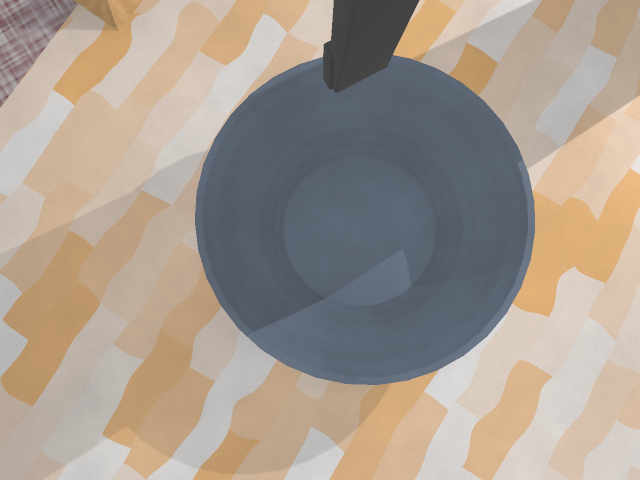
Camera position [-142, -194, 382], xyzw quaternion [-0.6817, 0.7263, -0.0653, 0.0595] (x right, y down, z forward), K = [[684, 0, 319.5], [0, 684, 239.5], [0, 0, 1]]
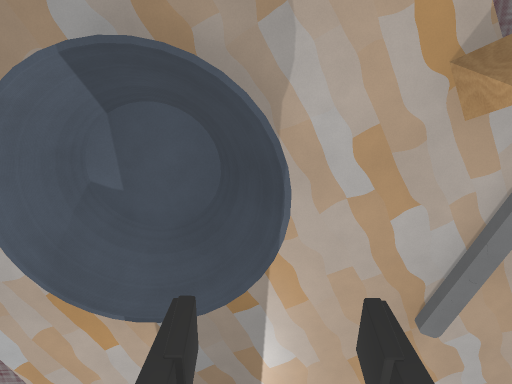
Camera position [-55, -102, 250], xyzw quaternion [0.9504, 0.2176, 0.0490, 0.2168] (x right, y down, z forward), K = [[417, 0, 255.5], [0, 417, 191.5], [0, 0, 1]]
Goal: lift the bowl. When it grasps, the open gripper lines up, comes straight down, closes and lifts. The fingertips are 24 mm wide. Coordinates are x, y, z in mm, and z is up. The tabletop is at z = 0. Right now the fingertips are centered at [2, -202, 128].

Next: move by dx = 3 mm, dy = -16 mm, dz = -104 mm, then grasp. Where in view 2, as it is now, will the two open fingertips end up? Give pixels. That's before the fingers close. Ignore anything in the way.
[213, 222] and [312, 223]

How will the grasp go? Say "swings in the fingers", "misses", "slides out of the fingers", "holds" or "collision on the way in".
swings in the fingers
